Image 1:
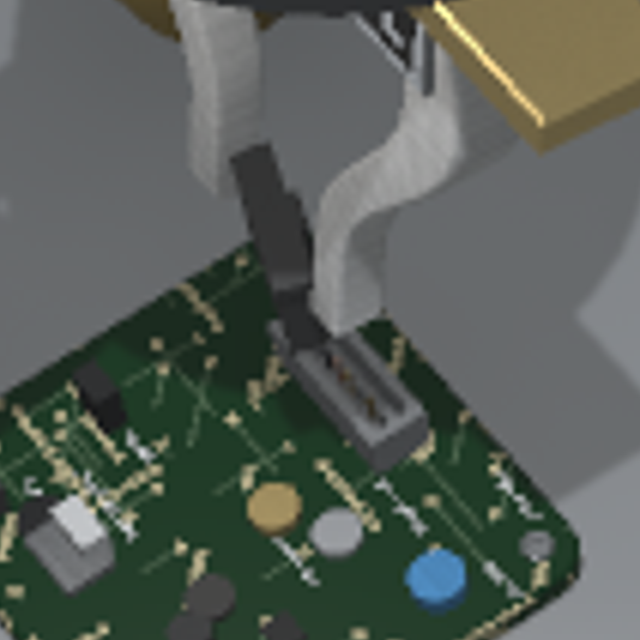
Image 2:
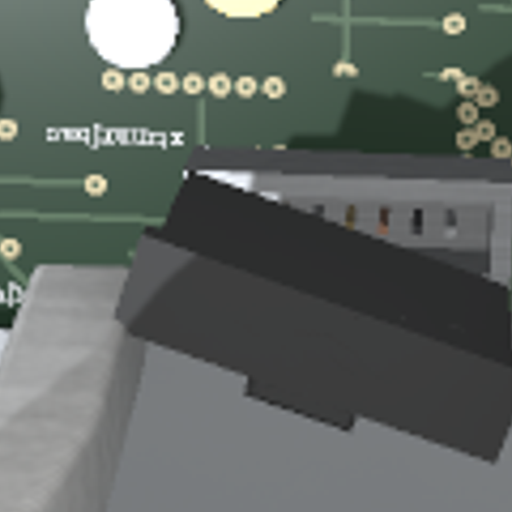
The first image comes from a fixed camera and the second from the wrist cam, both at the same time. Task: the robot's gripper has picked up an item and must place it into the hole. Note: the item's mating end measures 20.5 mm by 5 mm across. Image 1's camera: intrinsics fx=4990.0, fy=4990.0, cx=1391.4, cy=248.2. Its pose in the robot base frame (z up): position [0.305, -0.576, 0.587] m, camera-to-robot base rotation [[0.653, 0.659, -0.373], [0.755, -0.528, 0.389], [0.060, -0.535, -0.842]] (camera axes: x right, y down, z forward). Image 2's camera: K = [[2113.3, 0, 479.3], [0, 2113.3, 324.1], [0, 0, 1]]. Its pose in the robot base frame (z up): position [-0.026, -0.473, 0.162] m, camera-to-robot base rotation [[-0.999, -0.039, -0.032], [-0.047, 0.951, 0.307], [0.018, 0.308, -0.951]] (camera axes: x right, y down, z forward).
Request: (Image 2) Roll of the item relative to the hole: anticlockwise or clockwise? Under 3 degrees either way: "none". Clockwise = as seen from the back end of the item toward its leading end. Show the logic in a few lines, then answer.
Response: Across its leading end, its midline runs from (176, 205) to (493, 320)
Matched to the hole, that would run from (167, 257) to (504, 270)
So it's rolled about 19° clockwise
Final answer: clockwise

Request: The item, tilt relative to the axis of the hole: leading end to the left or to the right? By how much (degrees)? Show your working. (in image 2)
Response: Leading end at (336, 263)
10 mm back along its center line: (328, 313)
If it were straight, that would be at (328, 313)
The difference has a component of 0.0 px to the right
At about 17.76 px/mm, that's 0.0 / 17.76 = 0.0 mm
Its back end leans asin(0.0 / 10) = 0° that way
Final answer: 0 degrees

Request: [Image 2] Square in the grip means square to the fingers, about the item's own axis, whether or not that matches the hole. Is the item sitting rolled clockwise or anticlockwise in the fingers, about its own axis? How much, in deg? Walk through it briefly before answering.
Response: Across its leading end, its midline runs from (176, 205) to (493, 320)
Square in the fingers, that would run from (167, 257) to (504, 270)
So it's rolled about 19° clockwise
Final answer: clockwise, 19 degrees

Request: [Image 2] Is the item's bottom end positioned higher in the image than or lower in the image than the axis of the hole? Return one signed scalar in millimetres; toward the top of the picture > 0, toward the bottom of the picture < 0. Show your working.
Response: Leading end at (336, 263), hole at (348, 233)
Gap along the axis ≈ 25.3 mm
Pushed straight in, it lands at (352, 165)
Its miss has a component of 68.1 px toward the top of the picture
Scale that way ≈ 13.35 px/mm
Offset = 68.1 / 13.35 = 5.1 mm
Final answer: 5.1

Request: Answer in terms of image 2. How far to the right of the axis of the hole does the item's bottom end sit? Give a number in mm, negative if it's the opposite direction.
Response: 0.4

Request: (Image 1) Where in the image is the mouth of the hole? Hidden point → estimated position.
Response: (346, 368)

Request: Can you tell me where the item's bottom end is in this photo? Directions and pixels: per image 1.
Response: (289, 286)

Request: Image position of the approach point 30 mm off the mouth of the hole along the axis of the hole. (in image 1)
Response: (318, 246)

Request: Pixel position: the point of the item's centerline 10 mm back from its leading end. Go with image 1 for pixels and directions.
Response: (278, 244)

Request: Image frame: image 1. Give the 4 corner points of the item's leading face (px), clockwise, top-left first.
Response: (248, 228), (286, 217), (330, 345), (291, 356)

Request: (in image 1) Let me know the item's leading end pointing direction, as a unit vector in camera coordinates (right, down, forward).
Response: [-0.06, 0.54, 0.84]

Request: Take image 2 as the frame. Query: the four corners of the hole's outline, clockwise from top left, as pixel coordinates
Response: (204, 191), (493, 203), (489, 274), (204, 263)

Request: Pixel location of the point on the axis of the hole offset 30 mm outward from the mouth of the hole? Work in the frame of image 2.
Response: (327, 368)

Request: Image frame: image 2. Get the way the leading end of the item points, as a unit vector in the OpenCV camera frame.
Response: [-0.02, -0.31, 0.95]

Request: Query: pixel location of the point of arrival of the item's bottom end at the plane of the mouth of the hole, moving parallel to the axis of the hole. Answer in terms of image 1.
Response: (313, 387)

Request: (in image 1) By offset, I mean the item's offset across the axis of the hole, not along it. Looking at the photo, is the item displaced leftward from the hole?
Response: Yes

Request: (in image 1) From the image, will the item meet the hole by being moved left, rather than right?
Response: No
